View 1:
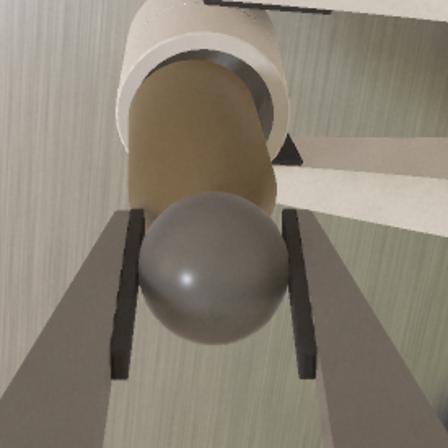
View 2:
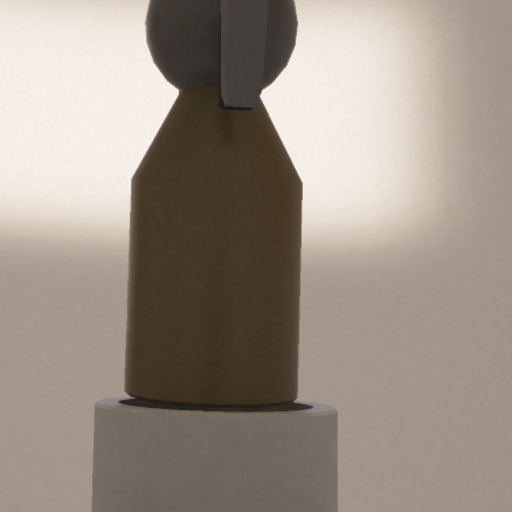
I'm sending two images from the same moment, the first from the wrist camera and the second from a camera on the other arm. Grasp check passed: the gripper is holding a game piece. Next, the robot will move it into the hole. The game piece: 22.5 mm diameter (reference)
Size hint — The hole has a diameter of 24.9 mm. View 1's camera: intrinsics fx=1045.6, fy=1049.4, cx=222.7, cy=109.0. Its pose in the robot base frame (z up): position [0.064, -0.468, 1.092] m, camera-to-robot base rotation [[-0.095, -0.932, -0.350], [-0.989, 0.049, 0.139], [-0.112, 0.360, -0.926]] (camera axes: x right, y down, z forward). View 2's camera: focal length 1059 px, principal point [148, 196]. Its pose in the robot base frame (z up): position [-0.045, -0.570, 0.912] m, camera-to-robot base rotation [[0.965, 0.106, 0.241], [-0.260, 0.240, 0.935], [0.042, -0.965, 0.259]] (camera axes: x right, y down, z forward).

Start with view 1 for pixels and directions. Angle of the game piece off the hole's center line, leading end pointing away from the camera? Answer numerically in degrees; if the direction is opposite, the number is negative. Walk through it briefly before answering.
If it were straight, the game piece would be seen about 24° from end-on
It's seen about 24° from end-on
Its back end leans 24 - 24 = 0°
Final answer: 0
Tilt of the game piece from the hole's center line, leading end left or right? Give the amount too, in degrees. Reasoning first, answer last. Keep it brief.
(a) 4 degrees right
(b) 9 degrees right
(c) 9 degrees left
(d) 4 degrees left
Leading end at [192, 118]
50 mm back along its center line: [214, 273]
If it were straight, that would be at [191, 274]
The difference has a component of 23.5 px right
At about 7.6 px/mm, that's 23.5 / 7.6 = 3.1 mm
Its back end leans asin(3.1 / 50) = 4° that way, so its leading end points left
Final answer: d
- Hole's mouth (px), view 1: [203, 115]
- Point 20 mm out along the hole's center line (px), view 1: [204, 167]
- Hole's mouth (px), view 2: [215, 403]
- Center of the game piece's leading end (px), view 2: [210, 396]
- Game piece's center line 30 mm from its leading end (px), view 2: [217, 166]
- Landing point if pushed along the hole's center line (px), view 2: [210, 402]
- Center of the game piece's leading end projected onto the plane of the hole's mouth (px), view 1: [192, 116]
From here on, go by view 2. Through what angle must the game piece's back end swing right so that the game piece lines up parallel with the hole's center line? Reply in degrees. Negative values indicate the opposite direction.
-1
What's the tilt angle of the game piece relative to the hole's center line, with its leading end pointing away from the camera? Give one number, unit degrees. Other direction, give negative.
3
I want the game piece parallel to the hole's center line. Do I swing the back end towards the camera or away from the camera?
Away
